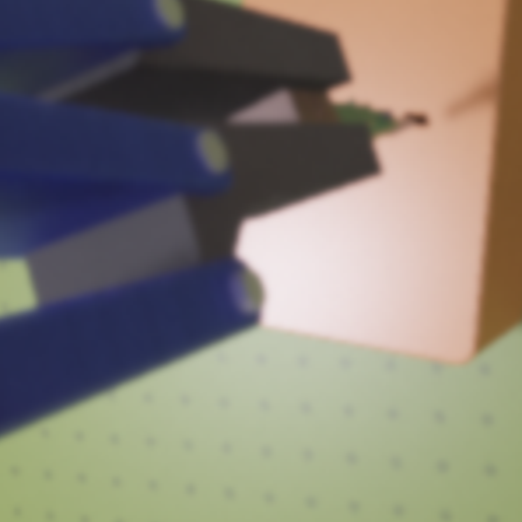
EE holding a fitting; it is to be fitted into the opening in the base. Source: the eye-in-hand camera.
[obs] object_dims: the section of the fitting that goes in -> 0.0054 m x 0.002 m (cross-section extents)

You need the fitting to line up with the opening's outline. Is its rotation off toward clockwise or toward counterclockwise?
It's off toward counterclockwise.

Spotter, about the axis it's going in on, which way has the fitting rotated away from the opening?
Counterclockwise

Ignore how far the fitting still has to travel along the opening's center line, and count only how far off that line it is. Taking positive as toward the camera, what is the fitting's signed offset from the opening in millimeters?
+1.6 mm
